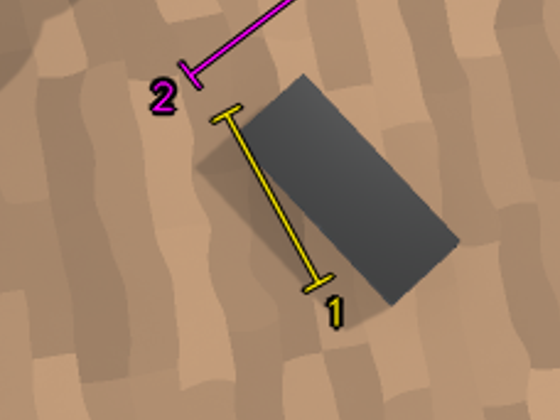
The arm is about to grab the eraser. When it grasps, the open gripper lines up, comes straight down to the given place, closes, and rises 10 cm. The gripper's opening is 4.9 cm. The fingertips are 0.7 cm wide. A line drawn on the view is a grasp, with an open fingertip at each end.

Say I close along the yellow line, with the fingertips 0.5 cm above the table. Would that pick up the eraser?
No
